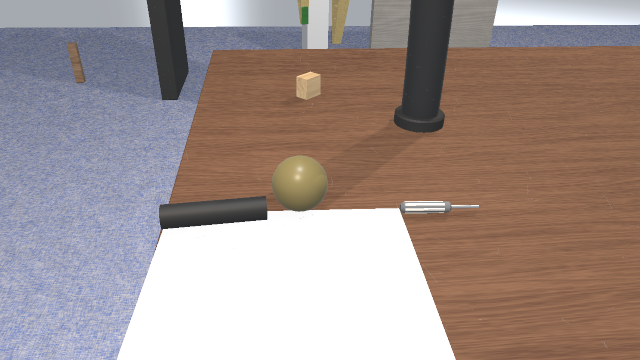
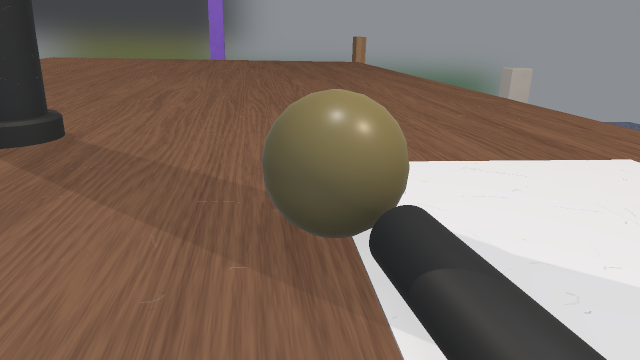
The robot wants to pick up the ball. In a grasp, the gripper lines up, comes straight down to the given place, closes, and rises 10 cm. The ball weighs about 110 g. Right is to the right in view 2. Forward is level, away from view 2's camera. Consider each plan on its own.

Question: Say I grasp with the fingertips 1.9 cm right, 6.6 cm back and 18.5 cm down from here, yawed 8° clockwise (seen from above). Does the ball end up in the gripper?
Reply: No.

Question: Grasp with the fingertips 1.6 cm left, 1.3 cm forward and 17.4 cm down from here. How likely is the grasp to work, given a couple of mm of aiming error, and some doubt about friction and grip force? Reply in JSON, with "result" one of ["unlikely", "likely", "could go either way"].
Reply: {"result": "unlikely"}

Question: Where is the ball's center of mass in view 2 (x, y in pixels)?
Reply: [335, 164]

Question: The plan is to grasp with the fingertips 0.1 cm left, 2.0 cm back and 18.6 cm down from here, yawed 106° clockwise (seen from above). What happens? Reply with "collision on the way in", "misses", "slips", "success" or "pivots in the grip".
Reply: success

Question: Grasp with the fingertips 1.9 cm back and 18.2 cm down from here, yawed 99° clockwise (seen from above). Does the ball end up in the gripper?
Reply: Yes.

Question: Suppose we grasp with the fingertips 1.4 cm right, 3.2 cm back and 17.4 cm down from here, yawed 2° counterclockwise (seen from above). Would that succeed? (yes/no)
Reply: no

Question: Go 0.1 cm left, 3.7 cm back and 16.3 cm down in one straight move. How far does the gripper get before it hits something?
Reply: All the way

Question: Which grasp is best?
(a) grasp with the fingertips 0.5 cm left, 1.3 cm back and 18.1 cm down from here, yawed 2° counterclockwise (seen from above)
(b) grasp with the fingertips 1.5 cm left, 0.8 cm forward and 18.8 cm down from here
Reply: (a)

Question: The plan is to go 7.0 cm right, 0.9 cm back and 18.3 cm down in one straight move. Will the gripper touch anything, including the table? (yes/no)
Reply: yes

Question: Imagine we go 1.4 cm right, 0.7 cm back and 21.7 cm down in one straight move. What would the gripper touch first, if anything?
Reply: The ball
